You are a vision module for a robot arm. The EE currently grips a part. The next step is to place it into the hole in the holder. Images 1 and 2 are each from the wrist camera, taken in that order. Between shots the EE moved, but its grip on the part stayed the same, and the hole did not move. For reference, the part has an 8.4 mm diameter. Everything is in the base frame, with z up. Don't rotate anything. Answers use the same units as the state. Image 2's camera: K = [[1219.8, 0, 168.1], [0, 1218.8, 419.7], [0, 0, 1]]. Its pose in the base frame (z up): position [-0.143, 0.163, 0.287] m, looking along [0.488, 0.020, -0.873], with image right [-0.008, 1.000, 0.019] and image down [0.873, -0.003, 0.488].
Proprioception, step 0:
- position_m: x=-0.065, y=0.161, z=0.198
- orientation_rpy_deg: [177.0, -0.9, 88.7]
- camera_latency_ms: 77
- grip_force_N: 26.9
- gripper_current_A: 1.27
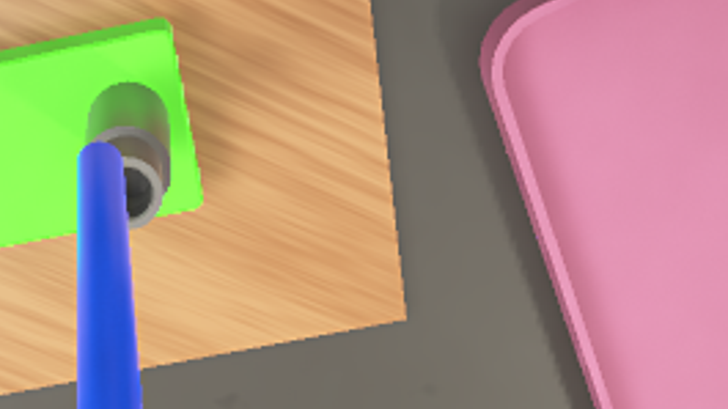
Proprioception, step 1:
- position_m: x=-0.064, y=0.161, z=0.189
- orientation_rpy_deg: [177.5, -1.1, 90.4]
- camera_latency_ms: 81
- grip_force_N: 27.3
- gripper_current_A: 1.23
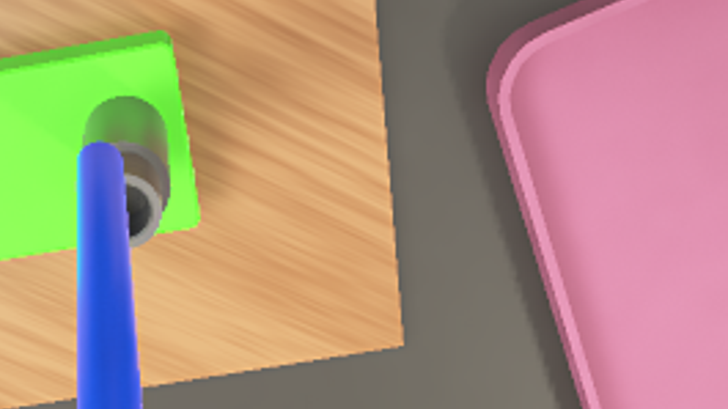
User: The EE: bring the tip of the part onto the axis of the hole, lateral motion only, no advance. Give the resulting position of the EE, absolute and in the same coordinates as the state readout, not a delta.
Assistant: x=-0.053, y=0.165, z=0.189
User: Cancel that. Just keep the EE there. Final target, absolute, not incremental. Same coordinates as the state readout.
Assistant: x=-0.064, y=0.161, z=0.189
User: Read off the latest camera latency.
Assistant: 81 ms
